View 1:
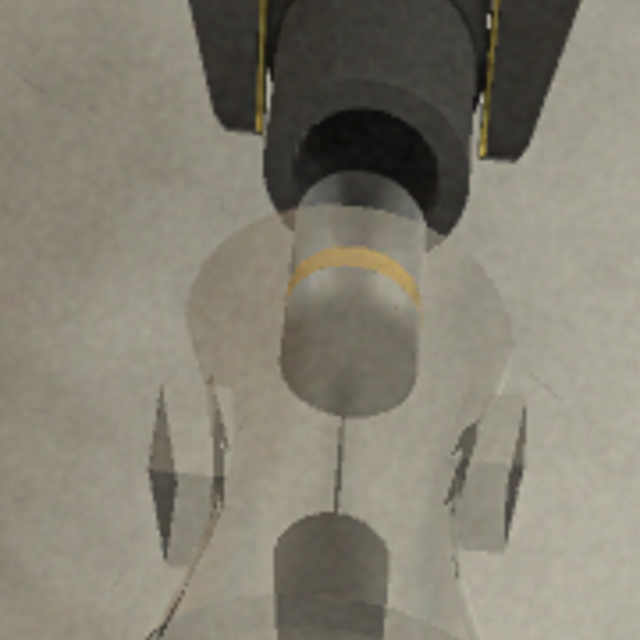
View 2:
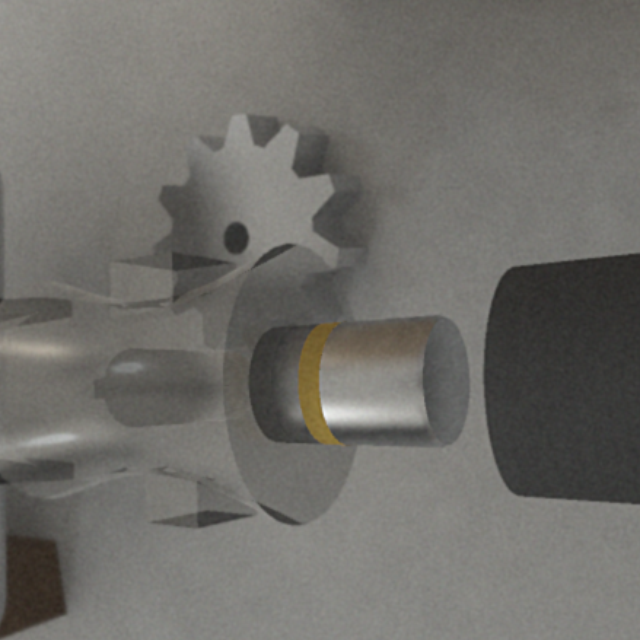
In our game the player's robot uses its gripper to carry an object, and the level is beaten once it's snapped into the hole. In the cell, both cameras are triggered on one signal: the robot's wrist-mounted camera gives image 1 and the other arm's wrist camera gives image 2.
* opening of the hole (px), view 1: [366, 179]
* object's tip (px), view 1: [361, 226]
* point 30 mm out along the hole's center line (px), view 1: [348, 386]
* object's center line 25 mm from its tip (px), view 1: [345, 404]
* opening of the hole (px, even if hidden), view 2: [521, 381]
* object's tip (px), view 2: [447, 381]
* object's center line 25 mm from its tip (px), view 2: [247, 385]
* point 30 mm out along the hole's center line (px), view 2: [262, 386]
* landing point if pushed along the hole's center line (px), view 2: [521, 379]
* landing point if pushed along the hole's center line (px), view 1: [365, 178]
